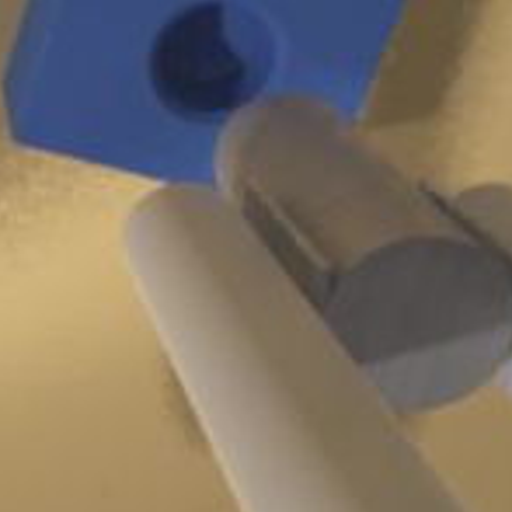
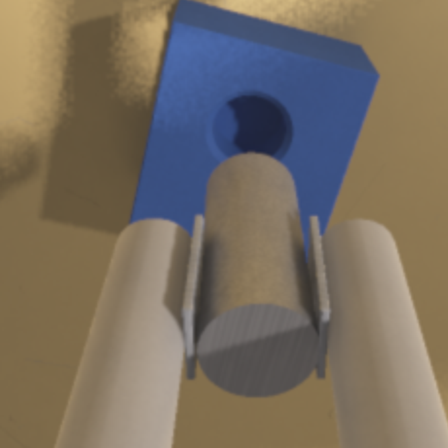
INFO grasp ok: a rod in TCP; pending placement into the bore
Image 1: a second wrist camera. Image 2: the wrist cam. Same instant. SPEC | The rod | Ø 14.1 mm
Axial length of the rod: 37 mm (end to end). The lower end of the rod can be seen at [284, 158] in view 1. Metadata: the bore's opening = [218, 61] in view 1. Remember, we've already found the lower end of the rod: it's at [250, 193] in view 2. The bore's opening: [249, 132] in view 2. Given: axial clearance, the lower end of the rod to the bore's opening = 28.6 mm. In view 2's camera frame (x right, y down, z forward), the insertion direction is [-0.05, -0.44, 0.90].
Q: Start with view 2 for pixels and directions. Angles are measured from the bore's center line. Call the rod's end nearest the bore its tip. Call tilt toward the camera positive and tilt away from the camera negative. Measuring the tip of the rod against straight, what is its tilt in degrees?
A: +4°

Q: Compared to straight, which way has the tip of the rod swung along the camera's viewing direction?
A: Toward the camera

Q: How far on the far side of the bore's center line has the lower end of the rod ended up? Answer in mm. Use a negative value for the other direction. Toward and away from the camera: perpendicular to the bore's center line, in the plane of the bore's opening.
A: -1

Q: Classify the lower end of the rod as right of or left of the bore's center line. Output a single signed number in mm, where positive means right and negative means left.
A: 0

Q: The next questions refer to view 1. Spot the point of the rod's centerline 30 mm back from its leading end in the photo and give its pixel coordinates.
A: [387, 284]

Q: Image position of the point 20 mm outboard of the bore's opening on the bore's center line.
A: [259, 120]

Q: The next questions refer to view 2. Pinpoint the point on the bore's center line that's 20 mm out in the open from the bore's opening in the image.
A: [252, 175]

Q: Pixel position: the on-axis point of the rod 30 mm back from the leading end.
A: [257, 313]

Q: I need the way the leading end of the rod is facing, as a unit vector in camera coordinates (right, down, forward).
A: [-0.05, -0.49, 0.87]

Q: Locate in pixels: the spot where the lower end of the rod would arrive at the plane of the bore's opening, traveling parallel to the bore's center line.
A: [247, 128]

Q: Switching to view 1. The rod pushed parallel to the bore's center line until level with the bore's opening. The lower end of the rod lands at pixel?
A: [221, 67]

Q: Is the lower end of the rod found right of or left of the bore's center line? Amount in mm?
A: 0 mm

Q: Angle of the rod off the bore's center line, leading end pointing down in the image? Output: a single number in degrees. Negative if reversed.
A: 4

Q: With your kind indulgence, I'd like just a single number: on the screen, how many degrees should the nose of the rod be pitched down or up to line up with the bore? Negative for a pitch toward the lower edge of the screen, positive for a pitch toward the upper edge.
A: +4°
